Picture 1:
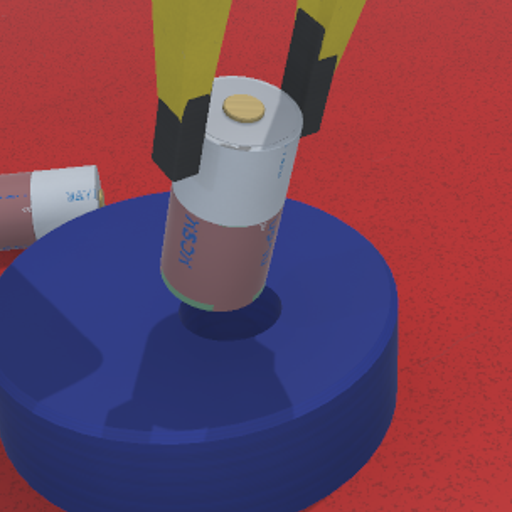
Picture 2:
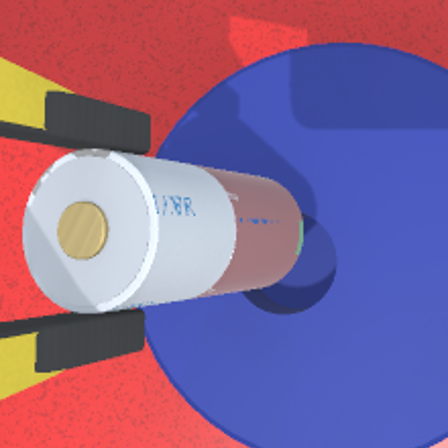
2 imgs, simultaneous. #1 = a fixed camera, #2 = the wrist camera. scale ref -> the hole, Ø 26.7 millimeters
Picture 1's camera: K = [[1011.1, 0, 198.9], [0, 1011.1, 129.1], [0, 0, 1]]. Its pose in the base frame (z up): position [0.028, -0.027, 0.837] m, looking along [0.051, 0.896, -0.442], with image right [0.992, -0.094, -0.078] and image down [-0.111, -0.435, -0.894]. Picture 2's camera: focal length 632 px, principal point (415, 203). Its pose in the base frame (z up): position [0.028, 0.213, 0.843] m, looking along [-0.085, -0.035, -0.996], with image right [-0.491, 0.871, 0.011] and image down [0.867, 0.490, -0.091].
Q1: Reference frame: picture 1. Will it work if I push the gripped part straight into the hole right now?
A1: Not yet. Swing the gripped part's rear end 11 degrees left and 13 degrees away from the camera, pivoting on its tip. Move the gripped part 3.5 mm right and 7.3 mm away from the camera. Then slide it straight in.
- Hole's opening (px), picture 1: (230, 308)
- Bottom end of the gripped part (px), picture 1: (213, 271)
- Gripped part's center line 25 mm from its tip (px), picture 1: (227, 196)
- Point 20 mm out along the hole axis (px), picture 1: (225, 242)
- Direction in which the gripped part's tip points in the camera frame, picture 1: [-0.12, 0.77, 0.62]
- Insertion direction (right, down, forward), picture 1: [0.08, 0.89, 0.44]
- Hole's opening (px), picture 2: (285, 262)
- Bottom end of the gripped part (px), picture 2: (253, 232)
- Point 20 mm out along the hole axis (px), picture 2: (267, 262)
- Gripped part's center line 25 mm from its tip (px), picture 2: (186, 231)
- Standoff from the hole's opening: 16.7 mm
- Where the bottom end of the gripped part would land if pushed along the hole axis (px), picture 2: (269, 235)
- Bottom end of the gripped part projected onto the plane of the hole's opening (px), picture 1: (217, 326)
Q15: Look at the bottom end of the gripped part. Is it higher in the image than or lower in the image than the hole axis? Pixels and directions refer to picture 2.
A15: Higher
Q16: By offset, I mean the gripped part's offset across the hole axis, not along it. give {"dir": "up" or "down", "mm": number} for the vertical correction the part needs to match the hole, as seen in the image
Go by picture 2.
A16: {"dir": "down", "mm": 7.0}
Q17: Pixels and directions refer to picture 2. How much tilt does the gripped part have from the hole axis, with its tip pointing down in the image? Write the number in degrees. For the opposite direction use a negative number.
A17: -2
